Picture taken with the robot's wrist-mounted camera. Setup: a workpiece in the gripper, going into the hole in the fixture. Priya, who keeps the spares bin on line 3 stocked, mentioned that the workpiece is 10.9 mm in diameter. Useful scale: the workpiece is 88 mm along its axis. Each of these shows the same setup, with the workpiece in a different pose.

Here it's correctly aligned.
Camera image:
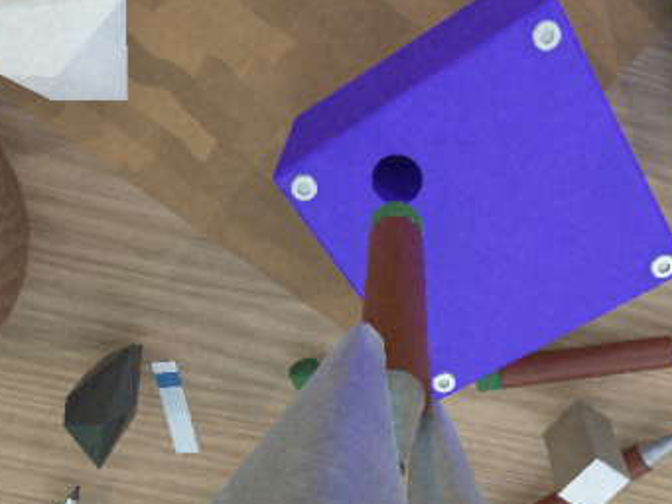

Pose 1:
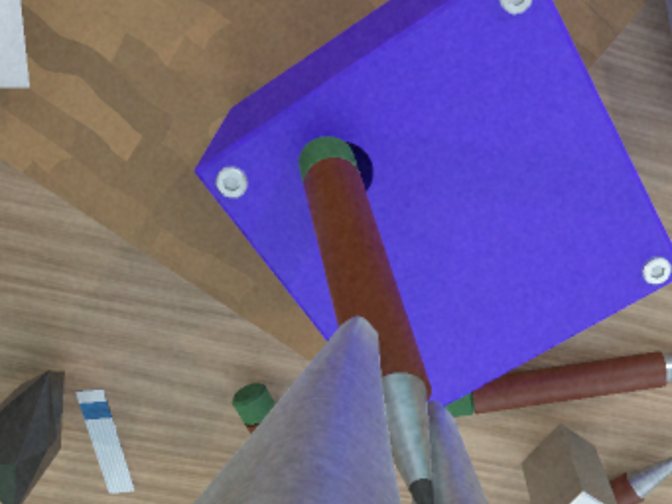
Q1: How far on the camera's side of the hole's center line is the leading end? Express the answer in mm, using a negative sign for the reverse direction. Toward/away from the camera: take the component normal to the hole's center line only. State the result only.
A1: 2.4

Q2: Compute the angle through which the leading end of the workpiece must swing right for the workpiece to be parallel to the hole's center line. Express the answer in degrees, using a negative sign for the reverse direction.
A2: 13

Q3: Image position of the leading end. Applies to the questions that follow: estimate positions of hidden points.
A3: [325, 159]

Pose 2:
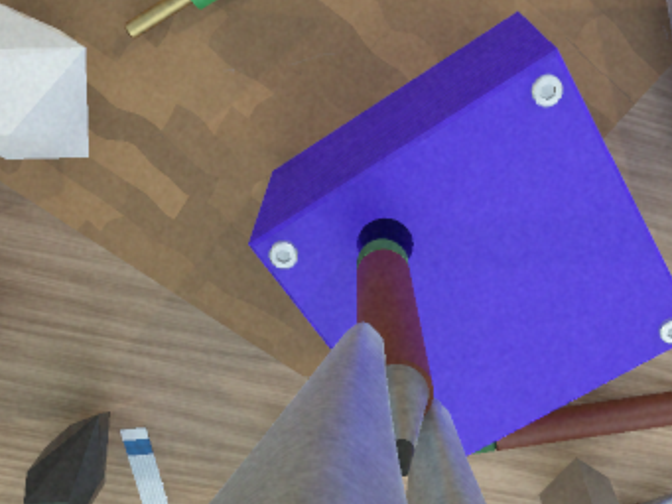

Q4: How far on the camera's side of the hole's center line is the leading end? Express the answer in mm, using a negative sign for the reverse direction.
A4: -2.0

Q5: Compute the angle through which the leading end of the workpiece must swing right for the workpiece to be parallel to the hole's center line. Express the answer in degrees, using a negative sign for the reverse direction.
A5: 1

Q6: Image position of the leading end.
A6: [382, 263]

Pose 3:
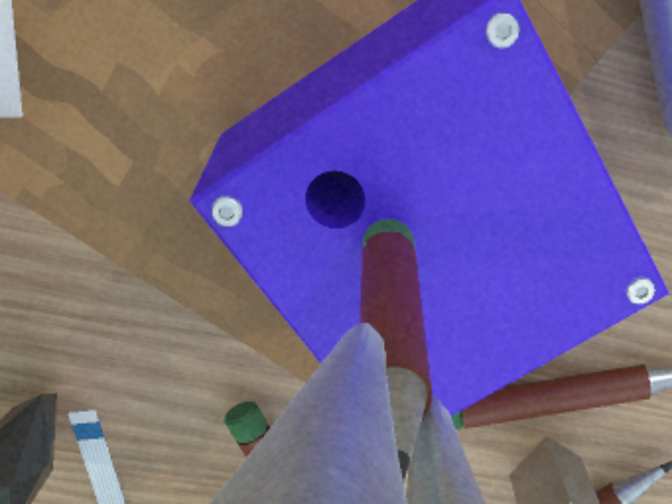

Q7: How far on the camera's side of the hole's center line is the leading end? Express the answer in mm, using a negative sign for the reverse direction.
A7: -9.4

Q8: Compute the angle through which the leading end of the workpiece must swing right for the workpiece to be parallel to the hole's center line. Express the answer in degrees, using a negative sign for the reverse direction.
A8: -2

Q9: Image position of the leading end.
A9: [388, 242]

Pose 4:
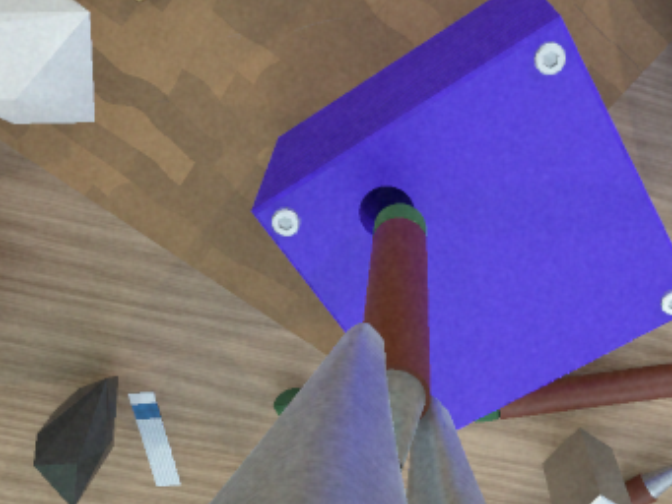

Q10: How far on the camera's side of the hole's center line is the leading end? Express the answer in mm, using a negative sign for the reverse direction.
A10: 0.4

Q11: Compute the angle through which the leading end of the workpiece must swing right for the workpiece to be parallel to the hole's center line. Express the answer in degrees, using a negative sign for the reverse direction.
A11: -1

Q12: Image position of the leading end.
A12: [400, 227]
